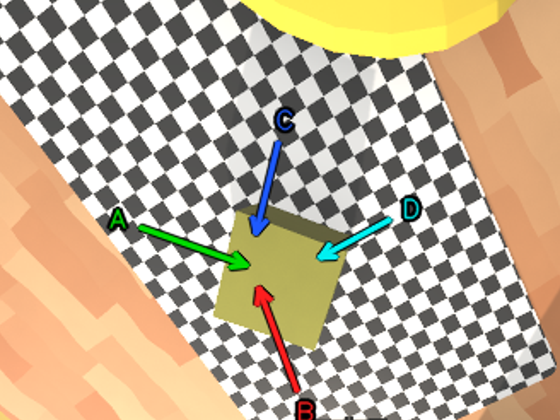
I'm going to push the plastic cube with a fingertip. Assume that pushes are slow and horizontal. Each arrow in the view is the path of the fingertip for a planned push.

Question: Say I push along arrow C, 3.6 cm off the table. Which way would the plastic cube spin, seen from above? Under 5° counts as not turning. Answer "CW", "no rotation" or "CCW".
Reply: CCW

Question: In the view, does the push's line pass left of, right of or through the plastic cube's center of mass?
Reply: Left of it

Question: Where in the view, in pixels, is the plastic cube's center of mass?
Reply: [287, 273]

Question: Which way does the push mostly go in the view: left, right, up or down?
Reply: down

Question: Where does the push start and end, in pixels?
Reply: From [278, 143] to [256, 232]
